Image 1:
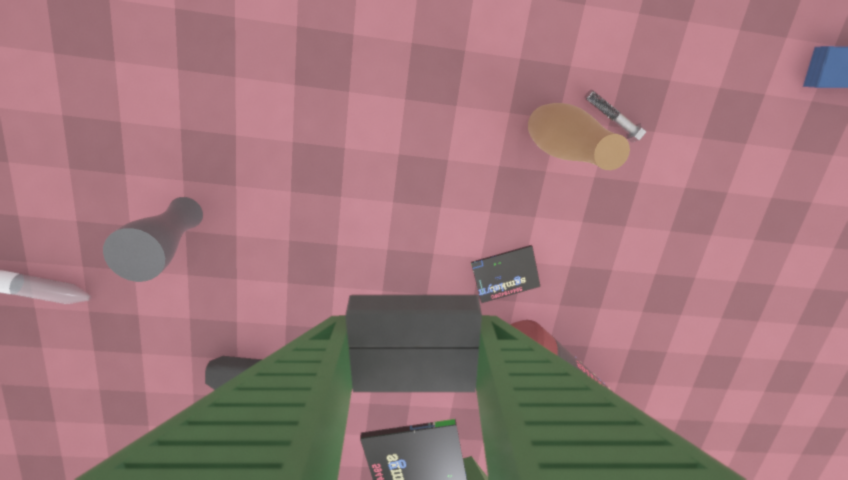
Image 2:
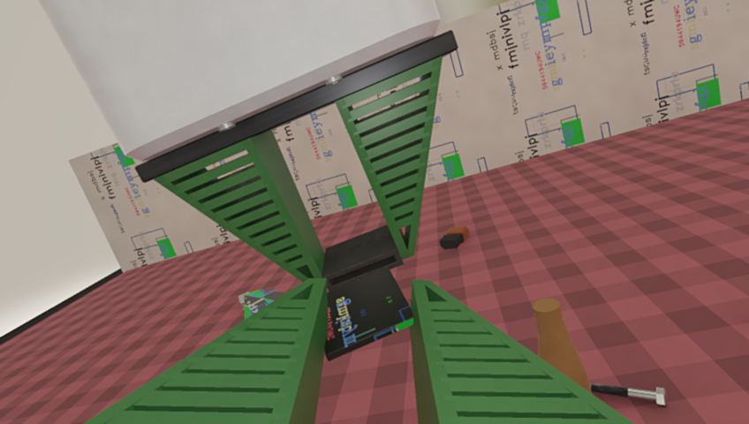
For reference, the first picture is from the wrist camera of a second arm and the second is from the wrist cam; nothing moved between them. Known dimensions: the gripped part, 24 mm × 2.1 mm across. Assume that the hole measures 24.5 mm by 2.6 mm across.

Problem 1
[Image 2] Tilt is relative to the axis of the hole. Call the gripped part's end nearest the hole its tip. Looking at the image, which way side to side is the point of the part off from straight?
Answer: Left
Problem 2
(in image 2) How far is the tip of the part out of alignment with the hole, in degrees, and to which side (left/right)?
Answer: 8 degrees, left
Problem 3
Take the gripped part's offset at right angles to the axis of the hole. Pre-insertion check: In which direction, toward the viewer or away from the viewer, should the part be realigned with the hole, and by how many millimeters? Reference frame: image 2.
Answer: Away from the viewer, 2 mm
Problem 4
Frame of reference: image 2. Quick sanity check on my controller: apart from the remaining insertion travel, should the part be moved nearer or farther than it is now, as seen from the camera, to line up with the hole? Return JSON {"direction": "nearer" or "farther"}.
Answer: {"direction": "farther"}
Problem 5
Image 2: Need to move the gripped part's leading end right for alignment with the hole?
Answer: yes
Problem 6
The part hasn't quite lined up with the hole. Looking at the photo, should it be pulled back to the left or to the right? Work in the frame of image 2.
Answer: It should be pulled back to the right.
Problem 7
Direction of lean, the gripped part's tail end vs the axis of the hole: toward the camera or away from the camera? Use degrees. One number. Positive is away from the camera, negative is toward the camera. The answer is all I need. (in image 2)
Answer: -6
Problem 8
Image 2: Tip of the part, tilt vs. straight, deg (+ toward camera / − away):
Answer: -6°
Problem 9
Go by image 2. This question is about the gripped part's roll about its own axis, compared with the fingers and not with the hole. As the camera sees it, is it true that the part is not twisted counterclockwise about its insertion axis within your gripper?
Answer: No
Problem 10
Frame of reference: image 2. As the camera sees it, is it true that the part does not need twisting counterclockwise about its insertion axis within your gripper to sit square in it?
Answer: Yes
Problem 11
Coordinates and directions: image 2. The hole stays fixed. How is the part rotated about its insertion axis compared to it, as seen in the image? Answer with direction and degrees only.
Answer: clockwise 2 degrees
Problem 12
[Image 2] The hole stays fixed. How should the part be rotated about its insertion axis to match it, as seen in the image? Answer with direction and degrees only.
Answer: counterclockwise 2 degrees
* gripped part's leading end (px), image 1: (407, 428)
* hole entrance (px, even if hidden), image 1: (414, 382)
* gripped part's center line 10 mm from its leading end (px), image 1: (414, 455)
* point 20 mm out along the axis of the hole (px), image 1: (414, 438)
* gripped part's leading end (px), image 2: (354, 284)
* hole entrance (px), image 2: (362, 271)
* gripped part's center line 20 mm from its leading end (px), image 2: (364, 315)
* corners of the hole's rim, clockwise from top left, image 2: (328, 280), (393, 255), (396, 262), (331, 286)
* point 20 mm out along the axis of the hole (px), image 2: (363, 303)
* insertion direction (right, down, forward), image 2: [-0.03, -0.36, 0.93]
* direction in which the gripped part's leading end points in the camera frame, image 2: [-0.17, -0.26, 0.95]
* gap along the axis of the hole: 12 mm
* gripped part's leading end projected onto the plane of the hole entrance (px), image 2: (354, 265)
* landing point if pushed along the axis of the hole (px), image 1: (407, 393)
